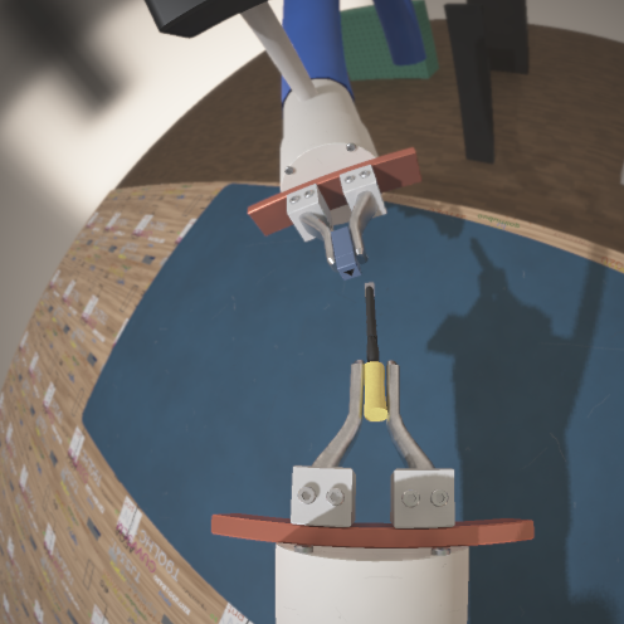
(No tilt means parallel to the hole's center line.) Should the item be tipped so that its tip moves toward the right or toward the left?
Its tip should move toward the left.

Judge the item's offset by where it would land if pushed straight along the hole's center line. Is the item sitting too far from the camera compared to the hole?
No

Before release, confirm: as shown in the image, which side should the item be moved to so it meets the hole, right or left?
Left

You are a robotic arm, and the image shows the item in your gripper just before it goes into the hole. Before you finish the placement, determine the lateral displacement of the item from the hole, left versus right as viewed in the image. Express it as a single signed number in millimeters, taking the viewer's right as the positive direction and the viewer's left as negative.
+7.0 mm

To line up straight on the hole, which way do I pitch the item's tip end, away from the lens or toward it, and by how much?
Toward the lens, 11°

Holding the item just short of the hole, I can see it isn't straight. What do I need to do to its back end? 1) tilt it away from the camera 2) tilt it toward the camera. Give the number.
1

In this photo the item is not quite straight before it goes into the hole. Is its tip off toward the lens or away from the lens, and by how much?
Away from the lens, 11°
